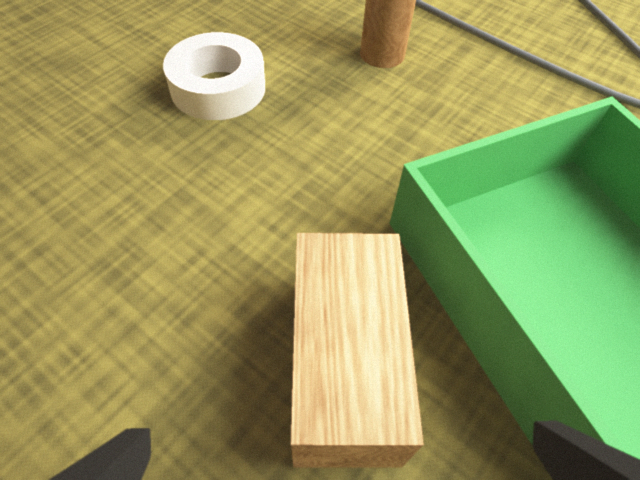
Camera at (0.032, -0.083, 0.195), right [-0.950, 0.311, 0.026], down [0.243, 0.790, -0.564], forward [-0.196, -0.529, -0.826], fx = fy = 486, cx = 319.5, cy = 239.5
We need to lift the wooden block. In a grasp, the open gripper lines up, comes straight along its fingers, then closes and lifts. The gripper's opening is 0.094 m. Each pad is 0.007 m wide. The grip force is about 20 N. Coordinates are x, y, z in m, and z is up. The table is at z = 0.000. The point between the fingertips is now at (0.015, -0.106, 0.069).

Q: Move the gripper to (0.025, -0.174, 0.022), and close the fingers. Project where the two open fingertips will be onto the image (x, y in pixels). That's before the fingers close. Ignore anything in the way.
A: (134, 302) and (373, 300)

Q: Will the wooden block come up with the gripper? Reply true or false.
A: false

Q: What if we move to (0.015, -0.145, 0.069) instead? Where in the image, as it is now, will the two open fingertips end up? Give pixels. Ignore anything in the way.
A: (133, 302) and (459, 299)
